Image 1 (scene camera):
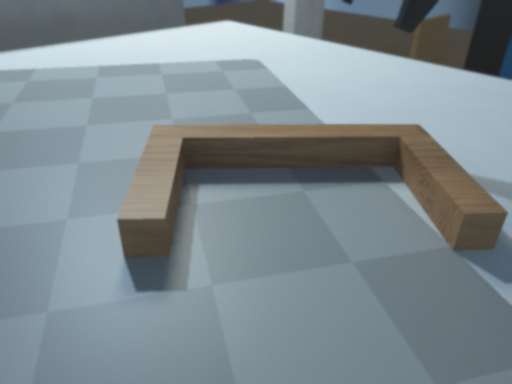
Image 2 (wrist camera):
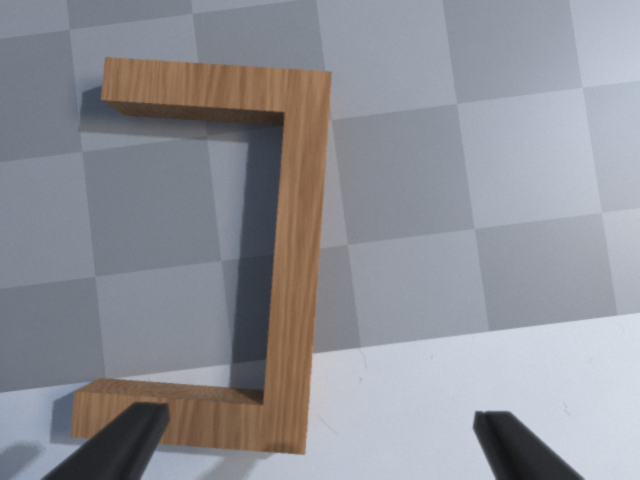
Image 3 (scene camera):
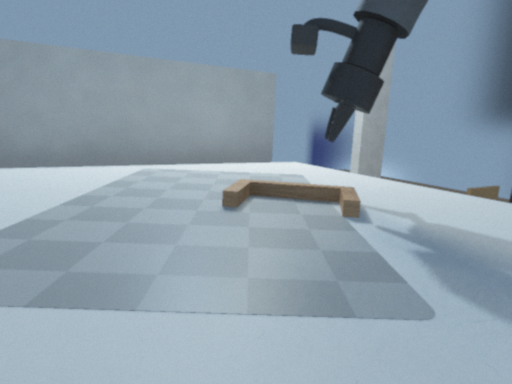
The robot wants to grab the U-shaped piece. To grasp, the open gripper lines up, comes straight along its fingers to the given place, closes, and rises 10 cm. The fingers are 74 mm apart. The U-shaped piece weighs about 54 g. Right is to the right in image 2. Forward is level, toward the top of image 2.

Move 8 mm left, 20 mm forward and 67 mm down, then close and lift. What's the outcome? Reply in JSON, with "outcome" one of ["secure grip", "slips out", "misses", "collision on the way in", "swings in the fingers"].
{"outcome": "secure grip"}
